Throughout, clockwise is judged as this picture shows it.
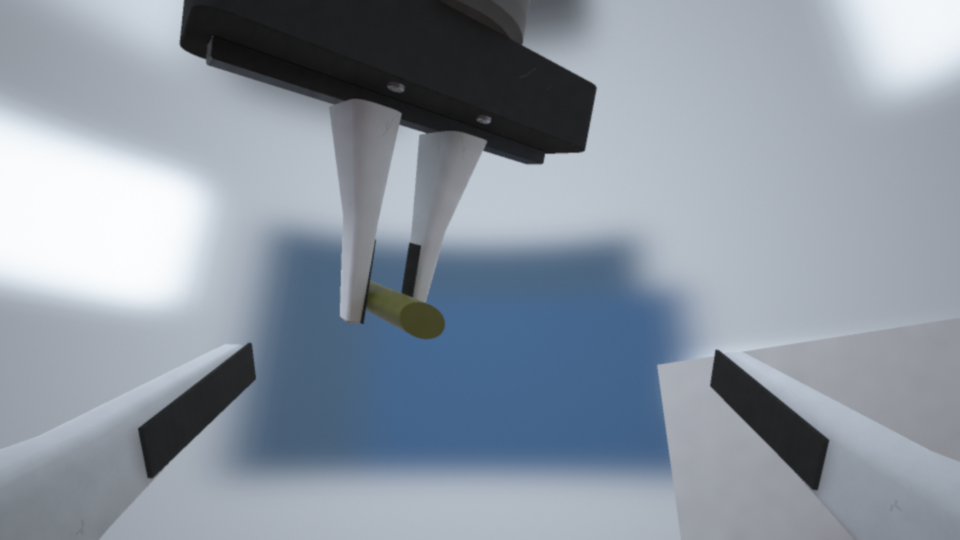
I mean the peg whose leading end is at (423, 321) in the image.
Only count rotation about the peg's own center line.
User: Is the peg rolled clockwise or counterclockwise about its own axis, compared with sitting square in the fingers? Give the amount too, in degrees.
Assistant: Clockwise, 19°
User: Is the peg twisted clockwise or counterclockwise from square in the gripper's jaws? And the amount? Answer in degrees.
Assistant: Clockwise, 19°
